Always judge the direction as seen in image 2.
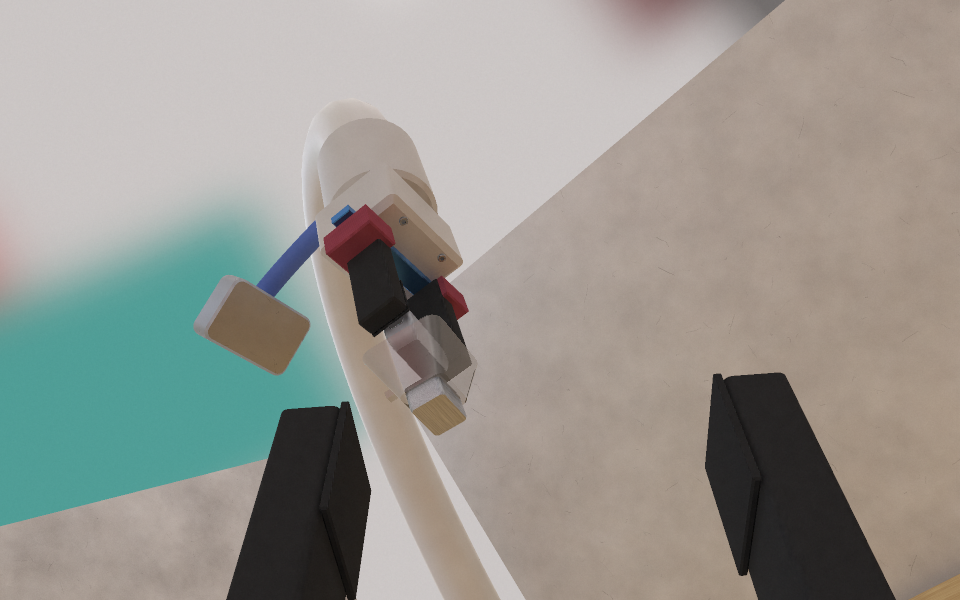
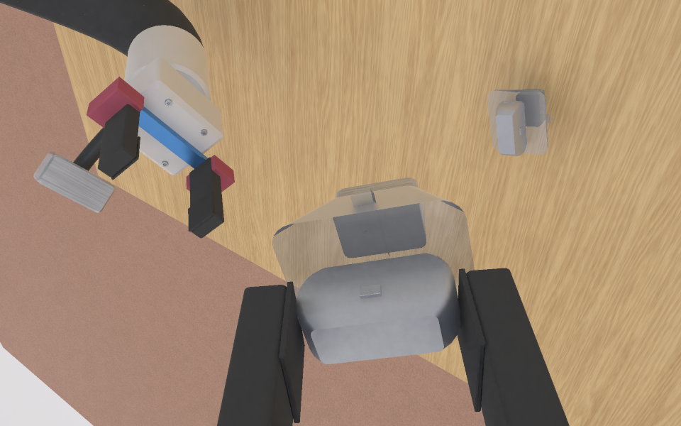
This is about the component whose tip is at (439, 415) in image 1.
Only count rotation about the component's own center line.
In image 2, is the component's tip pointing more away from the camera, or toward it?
away
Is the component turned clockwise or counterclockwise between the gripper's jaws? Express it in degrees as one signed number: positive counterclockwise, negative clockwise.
+8
